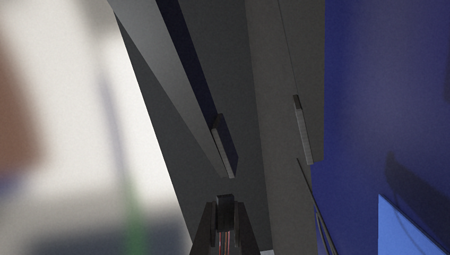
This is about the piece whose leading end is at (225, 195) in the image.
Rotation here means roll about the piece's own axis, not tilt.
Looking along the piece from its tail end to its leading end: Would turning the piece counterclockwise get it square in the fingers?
yes
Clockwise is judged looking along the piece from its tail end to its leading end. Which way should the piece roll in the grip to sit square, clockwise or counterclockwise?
counterclockwise
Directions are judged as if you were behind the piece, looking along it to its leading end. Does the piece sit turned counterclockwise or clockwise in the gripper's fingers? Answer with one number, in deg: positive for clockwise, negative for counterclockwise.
18
